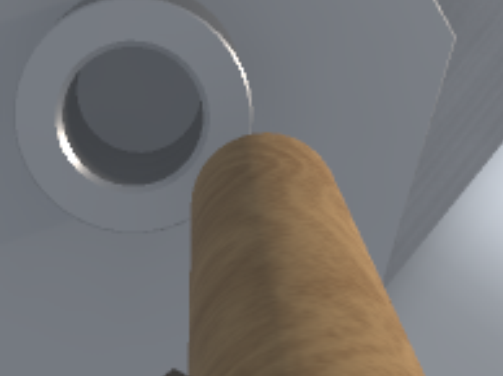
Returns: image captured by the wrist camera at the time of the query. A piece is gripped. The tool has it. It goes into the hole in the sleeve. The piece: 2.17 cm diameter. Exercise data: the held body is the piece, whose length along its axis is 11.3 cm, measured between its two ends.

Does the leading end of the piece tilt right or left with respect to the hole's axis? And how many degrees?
0.5° right

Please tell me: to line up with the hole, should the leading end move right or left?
Left

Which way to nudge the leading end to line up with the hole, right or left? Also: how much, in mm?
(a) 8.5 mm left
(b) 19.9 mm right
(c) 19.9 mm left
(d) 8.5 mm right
c

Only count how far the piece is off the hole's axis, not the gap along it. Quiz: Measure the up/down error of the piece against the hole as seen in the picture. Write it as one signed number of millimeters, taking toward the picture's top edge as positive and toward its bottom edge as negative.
-10.8 mm

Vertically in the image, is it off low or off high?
Low

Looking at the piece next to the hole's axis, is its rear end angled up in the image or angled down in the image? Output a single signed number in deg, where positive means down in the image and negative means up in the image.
0.7

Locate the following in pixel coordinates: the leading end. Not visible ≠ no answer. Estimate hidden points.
(264, 201)

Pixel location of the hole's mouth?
(132, 118)

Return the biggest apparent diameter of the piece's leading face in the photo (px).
118

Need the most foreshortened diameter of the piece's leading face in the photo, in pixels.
114

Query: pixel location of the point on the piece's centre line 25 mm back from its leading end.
(273, 247)

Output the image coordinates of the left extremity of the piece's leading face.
(204, 201)

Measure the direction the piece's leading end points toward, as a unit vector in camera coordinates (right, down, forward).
[0.01, -0.26, 0.97]

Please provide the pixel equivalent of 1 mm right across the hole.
6.5

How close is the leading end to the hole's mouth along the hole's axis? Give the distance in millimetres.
Can't tell exactly when looking along the axis: roughly 7 to 28 mm. A look from the side would settle it.

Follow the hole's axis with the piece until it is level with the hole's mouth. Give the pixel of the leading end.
(260, 186)

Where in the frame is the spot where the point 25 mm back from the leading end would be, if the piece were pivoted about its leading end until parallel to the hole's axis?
(275, 245)
